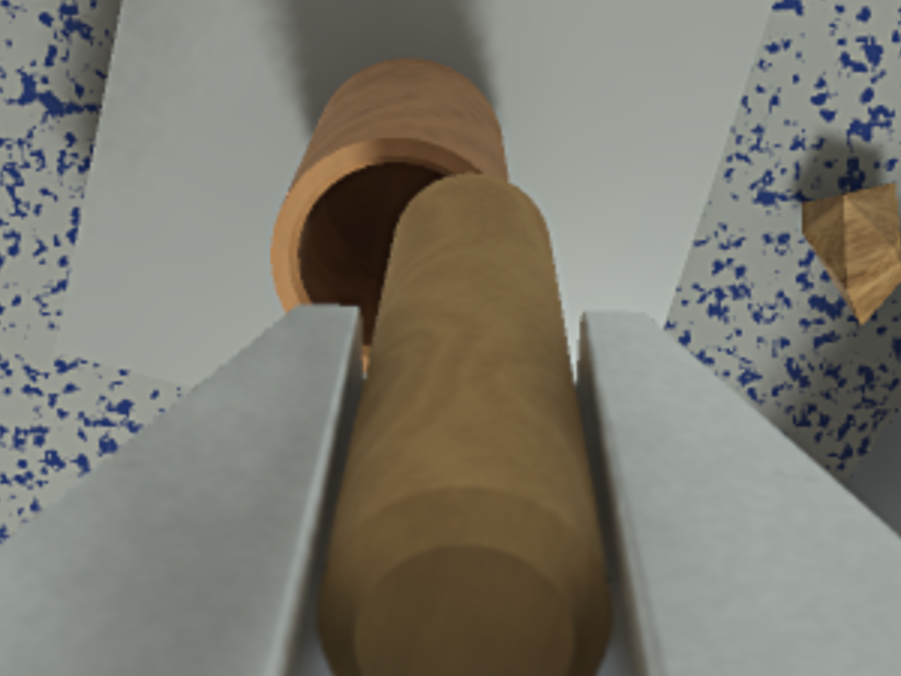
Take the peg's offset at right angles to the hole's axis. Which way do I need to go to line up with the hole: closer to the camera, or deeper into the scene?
Deeper into the scene.
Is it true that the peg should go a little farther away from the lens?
Yes
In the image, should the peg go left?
Yes
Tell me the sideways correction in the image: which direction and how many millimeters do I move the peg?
Left, 7.0 mm
